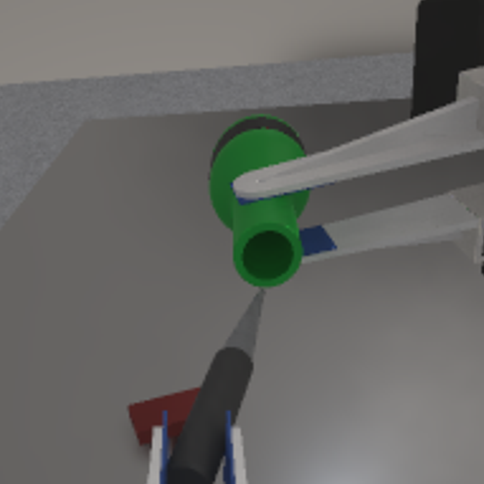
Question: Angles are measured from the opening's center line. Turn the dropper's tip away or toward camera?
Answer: toward

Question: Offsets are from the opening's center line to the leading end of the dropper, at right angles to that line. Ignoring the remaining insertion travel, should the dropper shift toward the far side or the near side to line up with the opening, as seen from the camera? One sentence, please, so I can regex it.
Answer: It should shift toward the near side.

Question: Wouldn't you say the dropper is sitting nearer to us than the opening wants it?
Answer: No

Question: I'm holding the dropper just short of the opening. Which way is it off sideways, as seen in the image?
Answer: Left.

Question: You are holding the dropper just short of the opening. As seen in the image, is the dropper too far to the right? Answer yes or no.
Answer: No

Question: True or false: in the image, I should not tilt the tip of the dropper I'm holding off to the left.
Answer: False
